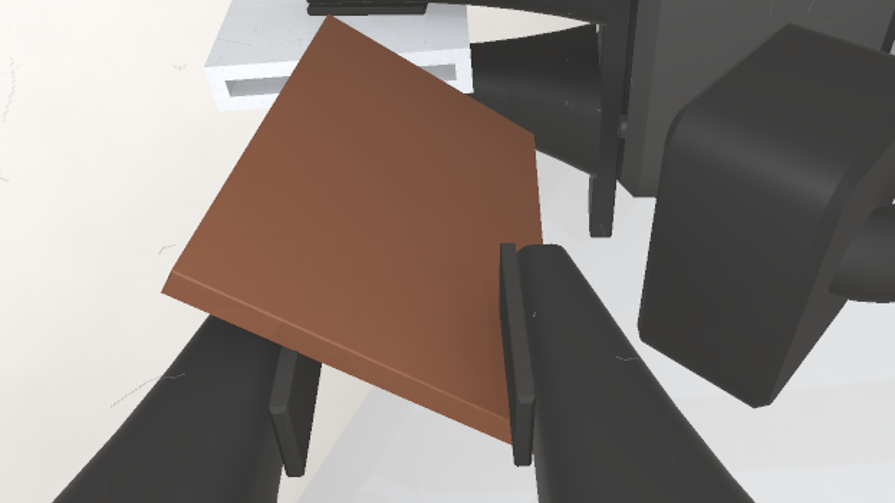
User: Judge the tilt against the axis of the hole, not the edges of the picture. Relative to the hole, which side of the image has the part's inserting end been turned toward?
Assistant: Right
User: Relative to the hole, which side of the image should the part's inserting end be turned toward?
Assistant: Left
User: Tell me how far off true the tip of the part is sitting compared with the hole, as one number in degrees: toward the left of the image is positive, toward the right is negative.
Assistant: -5.5°
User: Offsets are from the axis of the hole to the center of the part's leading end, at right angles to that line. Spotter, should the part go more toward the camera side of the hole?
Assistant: No
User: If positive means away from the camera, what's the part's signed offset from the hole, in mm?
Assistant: -5 mm
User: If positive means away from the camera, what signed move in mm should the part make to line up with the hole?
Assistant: +5 mm
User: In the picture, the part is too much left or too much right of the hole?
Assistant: Too much right
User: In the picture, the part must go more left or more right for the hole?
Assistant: More left
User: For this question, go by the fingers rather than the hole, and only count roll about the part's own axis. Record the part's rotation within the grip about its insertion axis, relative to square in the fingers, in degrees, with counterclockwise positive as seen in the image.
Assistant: -32.0°
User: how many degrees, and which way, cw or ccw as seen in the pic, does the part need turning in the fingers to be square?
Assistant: 32.0° ccw
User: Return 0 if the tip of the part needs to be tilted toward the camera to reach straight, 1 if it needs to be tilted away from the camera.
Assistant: 0
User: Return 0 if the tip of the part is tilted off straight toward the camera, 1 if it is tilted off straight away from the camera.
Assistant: 1
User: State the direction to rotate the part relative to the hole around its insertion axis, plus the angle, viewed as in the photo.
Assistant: counterclockwise, 35.0°
